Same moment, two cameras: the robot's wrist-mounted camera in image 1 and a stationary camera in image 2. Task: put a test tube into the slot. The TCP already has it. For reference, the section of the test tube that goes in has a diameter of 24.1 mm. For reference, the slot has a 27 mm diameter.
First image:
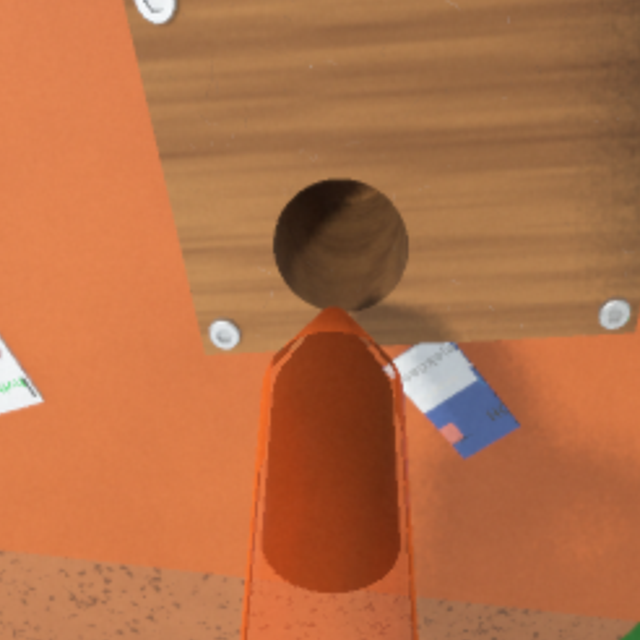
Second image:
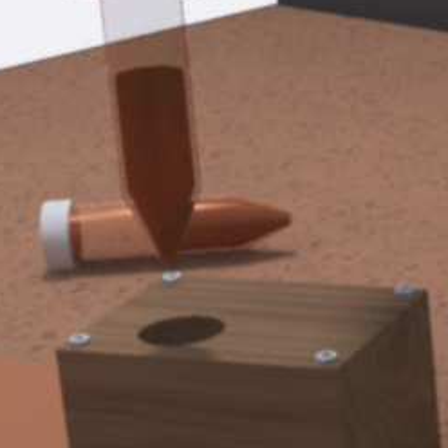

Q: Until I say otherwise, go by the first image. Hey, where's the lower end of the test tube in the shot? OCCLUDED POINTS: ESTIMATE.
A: (334, 321)

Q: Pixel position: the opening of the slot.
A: (341, 249)

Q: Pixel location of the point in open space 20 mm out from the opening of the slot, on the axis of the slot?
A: (339, 307)

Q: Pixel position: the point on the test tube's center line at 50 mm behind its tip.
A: (331, 512)

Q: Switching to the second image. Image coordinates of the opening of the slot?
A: (181, 330)

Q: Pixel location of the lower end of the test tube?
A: (168, 257)

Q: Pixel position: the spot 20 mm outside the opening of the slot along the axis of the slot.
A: (174, 268)

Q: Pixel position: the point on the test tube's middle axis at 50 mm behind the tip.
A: (151, 97)

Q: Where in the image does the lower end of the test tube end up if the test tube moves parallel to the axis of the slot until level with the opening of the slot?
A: (177, 331)

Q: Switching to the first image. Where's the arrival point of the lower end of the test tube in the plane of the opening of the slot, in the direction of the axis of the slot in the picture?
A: (336, 253)

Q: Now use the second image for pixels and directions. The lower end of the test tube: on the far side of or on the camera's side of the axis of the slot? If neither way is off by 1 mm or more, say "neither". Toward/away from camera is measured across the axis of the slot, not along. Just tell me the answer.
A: neither
